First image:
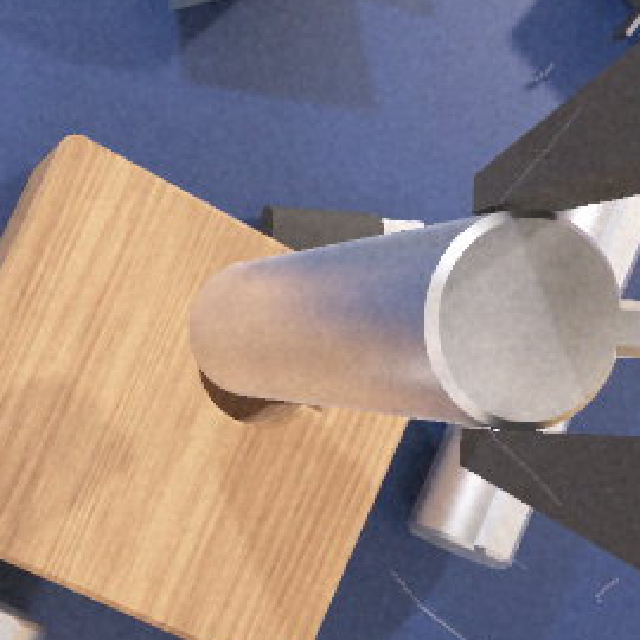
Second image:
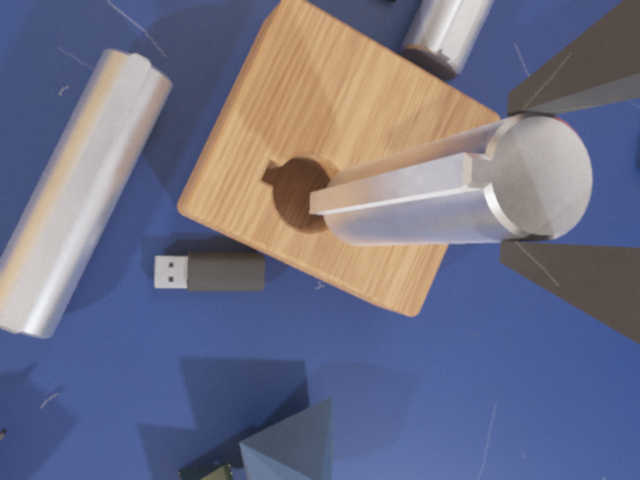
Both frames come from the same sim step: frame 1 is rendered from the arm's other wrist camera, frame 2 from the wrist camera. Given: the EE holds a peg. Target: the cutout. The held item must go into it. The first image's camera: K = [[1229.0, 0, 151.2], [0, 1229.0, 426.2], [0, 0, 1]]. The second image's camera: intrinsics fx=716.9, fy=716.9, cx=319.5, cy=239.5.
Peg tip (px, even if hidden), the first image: (251, 329)
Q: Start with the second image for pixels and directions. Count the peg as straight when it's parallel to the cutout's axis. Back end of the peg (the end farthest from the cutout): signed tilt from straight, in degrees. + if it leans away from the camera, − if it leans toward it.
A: 2°
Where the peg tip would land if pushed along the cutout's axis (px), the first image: (215, 334)
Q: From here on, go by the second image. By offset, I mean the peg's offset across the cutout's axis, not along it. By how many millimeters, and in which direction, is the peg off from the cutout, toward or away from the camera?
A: 10 mm away from the camera
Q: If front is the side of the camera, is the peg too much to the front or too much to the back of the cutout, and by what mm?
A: Too much to the back, 10 mm.
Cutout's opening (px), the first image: (261, 360)
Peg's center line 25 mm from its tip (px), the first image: (297, 327)
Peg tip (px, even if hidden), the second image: (358, 206)
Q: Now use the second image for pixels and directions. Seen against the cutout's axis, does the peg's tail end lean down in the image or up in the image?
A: Up
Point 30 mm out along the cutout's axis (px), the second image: (337, 189)
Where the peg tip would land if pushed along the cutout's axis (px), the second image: (338, 207)
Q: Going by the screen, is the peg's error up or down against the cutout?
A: The error is down on the screen.
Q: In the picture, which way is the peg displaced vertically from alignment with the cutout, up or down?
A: Down
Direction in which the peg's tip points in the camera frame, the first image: [-0.25, -0.07, 0.97]
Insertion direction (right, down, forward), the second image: [-0.30, -0.03, 0.95]
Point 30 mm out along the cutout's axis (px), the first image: (317, 355)
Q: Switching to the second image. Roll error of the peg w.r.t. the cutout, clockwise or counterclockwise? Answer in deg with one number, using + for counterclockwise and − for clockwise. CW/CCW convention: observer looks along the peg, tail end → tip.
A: 22
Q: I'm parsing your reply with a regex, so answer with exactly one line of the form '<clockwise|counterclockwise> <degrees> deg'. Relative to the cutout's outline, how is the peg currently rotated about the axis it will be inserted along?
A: counterclockwise 22 deg
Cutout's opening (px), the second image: (310, 192)
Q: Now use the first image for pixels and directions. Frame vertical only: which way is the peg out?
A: Toward the top
